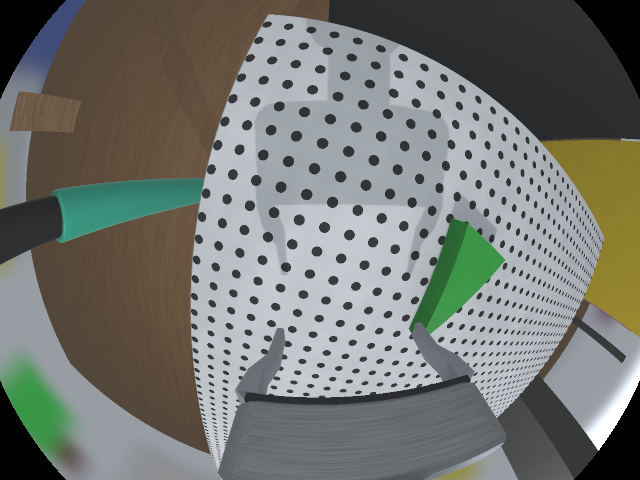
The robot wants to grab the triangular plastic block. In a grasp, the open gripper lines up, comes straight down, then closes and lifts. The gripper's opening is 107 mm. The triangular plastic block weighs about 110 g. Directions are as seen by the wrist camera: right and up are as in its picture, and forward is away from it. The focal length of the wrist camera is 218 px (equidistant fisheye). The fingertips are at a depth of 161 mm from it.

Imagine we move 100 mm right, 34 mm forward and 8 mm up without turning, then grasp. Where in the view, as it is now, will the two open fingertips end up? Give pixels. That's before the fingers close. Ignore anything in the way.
(393, 310) and (477, 299)

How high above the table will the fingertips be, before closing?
11 mm

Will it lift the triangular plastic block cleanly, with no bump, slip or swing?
Yes

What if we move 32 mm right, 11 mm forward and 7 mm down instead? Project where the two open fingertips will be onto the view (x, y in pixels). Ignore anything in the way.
(324, 338) and (437, 328)

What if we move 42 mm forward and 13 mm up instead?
(290, 304) and (398, 302)

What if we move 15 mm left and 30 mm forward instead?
(274, 321) and (386, 319)

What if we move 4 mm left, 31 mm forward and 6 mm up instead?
(285, 315) and (397, 312)

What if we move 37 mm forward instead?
(290, 319) and (399, 316)

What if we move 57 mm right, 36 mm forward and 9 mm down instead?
(350, 328) and (446, 318)

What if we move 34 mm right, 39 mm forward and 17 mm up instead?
(325, 302) and (428, 297)
